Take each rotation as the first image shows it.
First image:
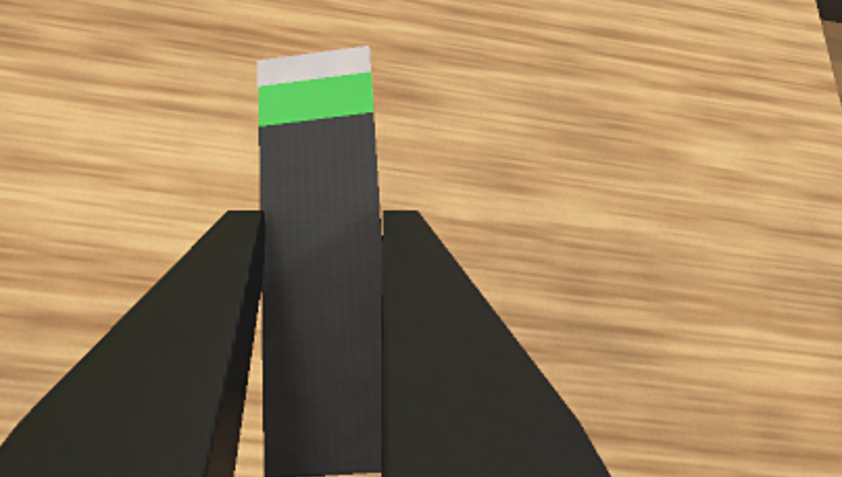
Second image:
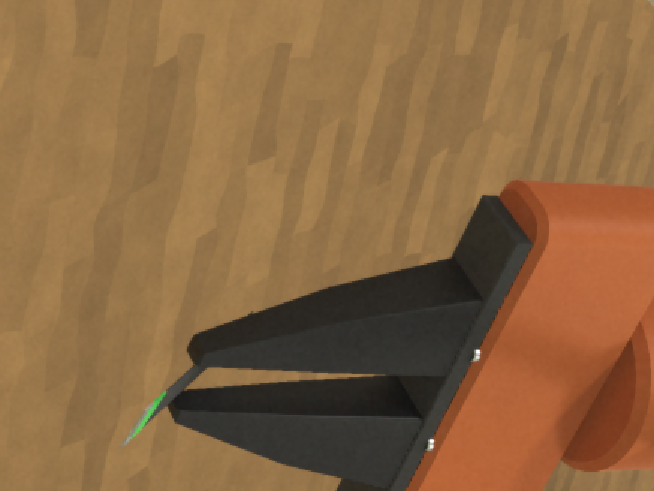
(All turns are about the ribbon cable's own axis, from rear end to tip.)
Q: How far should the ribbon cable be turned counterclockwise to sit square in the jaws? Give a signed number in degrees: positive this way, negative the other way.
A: -10
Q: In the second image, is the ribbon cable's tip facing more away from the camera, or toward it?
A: Toward
